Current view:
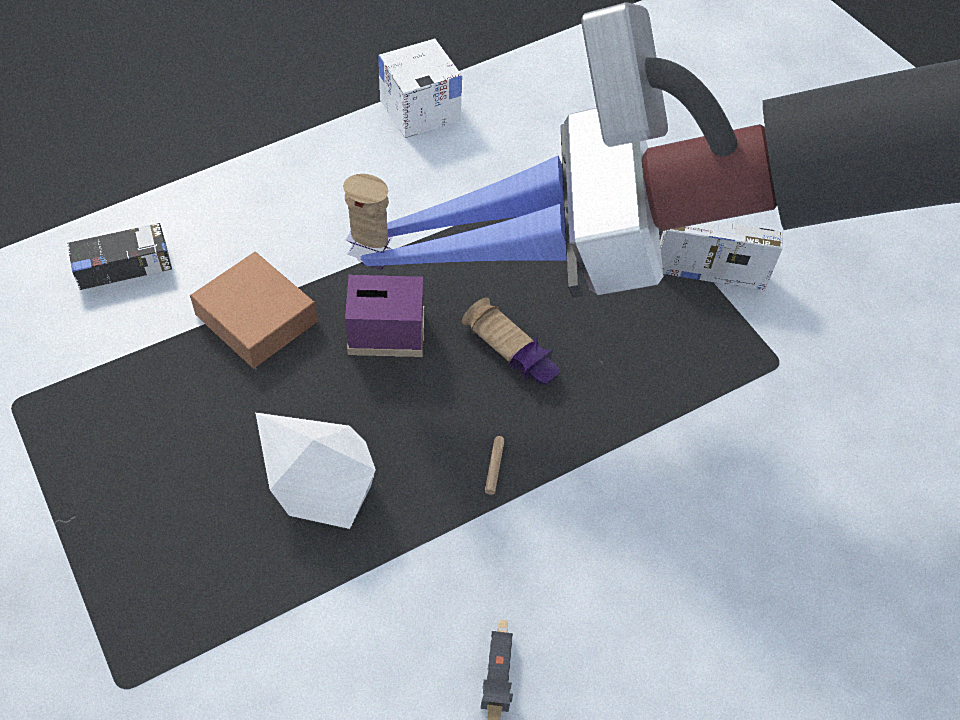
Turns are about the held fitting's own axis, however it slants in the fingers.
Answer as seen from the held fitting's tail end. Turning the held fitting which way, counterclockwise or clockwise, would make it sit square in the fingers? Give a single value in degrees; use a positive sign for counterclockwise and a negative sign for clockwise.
20
